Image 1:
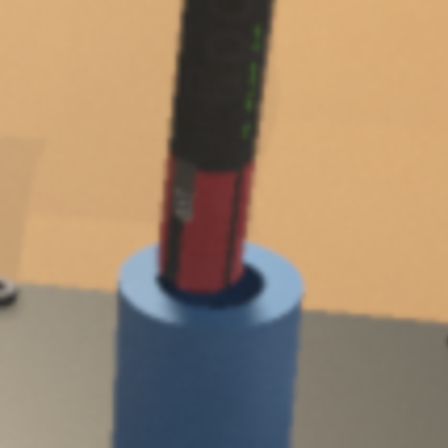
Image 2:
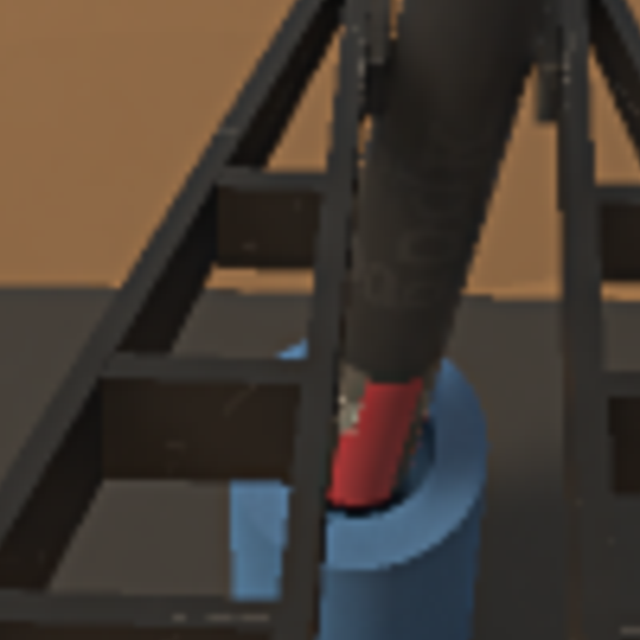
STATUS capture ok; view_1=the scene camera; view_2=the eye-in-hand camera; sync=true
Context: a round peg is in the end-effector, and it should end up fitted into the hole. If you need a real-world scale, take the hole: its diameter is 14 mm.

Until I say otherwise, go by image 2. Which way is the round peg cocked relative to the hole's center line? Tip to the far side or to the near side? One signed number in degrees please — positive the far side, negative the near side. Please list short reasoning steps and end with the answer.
Tip at (350, 456)
50 mm back along its center line: (452, 87)
If it were straight, that would be at (360, 108)
The difference has a component of 25.9 px to the far side
At about 10.55 px/mm, that's 25.9 / 10.55 = 2.5 mm
Its top leans asin(2.5 / 50) = 3° that way, so its tip points to the near side
Answer: -3
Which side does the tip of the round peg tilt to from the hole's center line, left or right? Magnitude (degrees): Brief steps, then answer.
Tip at (350, 456)
50 mm back along its center line: (452, 87)
If it were straight, that would be at (360, 108)
The difference has a component of 91.5 px right
At about 13.06 px/mm, that's 91.5 / 13.06 = 7.0 mm
Its top leans asin(7.0 / 50) = 8° that way, so its tip points left
Answer: Left, 8°
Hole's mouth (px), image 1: (210, 281)
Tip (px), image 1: (198, 272)
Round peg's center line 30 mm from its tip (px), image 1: (220, 73)
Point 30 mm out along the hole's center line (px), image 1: (223, 65)
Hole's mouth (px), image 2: (359, 444)
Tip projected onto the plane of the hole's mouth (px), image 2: (350, 461)
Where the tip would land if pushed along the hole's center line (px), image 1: (198, 277)
